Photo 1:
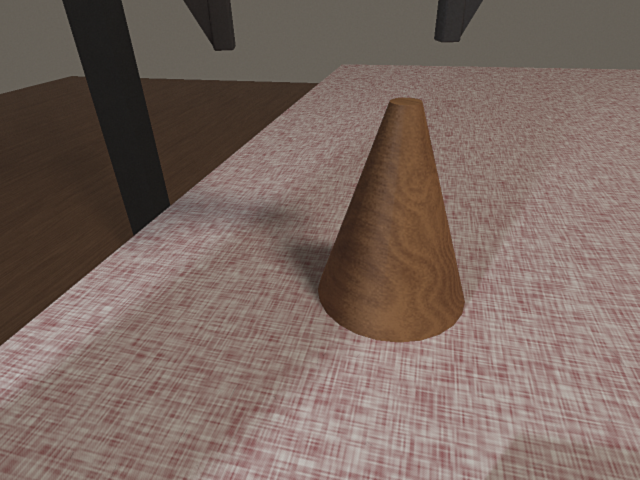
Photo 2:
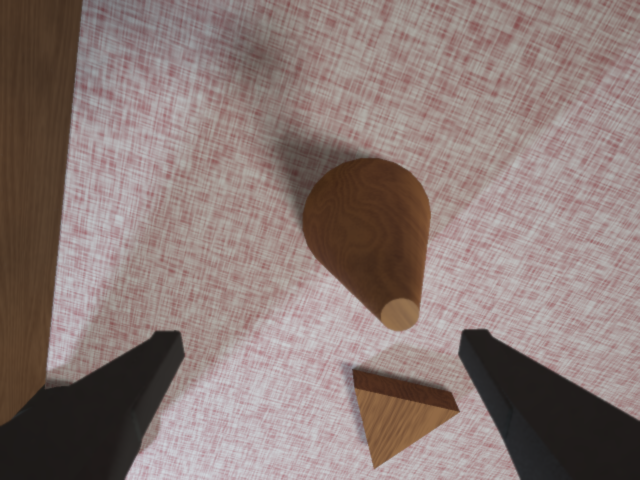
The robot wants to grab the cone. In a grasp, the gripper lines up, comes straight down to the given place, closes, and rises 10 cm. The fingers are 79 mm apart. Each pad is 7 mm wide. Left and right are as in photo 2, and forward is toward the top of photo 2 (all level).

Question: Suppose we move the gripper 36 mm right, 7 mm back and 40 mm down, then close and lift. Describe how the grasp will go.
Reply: It's held firmly, and lifts cleanly.
